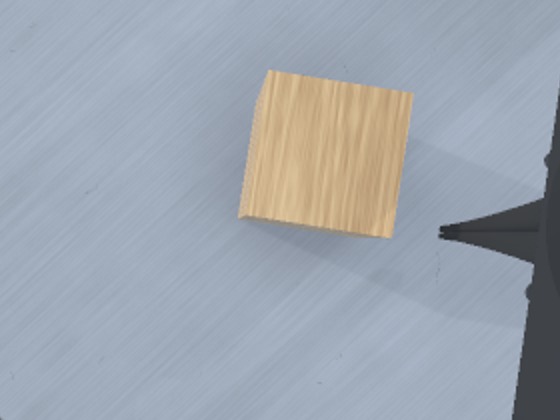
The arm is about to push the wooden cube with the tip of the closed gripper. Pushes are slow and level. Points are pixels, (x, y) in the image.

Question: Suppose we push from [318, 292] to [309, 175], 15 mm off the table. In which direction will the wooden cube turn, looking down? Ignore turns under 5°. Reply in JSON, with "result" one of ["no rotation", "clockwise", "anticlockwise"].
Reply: {"result": "no rotation"}
